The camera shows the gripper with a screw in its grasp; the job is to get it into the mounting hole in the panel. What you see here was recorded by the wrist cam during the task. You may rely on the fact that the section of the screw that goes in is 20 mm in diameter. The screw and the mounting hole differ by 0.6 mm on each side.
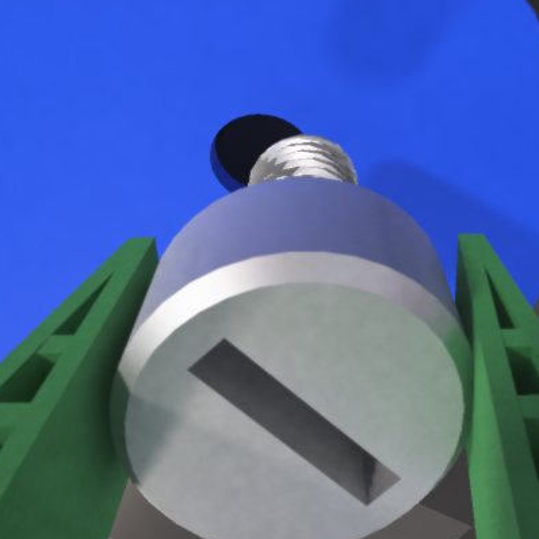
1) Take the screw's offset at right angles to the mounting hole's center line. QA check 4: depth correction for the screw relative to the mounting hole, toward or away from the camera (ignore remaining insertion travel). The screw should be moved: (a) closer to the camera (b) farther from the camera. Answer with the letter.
b
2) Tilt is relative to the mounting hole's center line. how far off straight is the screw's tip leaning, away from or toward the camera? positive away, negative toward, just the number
+8°
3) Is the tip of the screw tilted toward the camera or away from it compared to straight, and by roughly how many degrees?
Away from the camera, 8°
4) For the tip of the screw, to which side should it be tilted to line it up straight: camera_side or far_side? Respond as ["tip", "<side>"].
["tip", "camera_side"]
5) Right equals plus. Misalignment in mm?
8.9 mm
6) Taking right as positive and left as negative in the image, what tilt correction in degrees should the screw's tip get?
4°
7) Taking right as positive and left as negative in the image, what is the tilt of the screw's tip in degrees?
-4°
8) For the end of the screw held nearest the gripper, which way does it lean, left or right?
right
